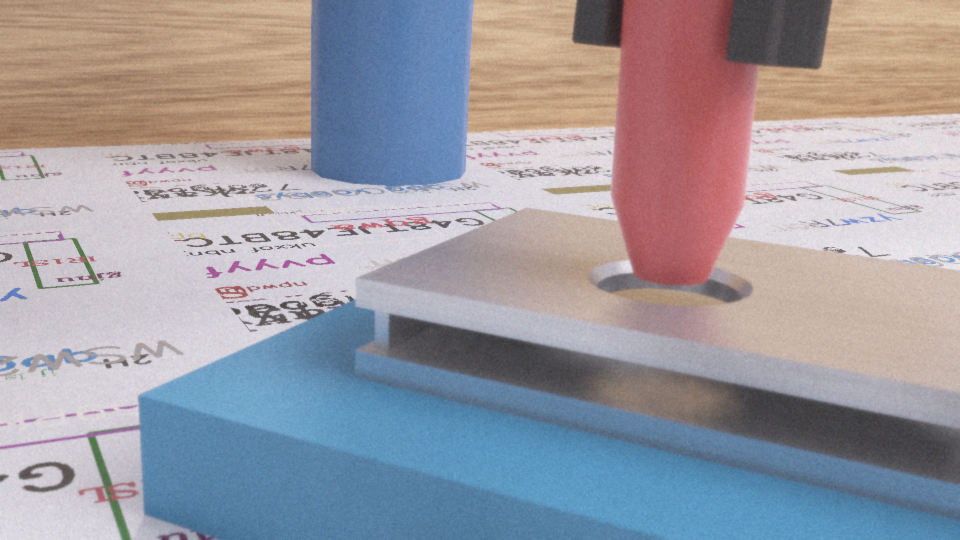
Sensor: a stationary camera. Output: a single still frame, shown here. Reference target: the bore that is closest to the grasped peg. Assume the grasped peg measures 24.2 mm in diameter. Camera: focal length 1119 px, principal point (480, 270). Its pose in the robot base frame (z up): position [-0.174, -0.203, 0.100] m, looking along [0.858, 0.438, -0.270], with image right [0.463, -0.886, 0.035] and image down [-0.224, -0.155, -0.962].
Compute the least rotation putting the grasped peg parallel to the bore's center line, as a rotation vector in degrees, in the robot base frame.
[0, 0, 0]
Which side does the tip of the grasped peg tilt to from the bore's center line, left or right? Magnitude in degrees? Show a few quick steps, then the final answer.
Tip at (670, 275)
30 mm back along its center line: (684, 114)
If it were straight, that would be at (683, 114)
The difference has a component of 0.4 px right
At about 5.67 px/mm, that's 0.4 / 5.67 = 0.1 mm
Its upper end leans asin(0.1 / 30) = 0° that way
Final answer: 0 degrees
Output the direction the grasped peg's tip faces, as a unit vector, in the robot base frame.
[0.00, 0.00, -1.00]
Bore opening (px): (669, 281)
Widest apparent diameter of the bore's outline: 145 px
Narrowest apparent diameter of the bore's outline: 38 px
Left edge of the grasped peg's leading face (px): (633, 272)
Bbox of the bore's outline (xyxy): [597, 262, 741, 302]
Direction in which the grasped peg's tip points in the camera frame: [-0.04, 0.96, 0.27]
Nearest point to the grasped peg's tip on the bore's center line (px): (669, 275)
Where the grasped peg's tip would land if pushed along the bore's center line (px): (669, 281)
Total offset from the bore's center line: 0.2 mm
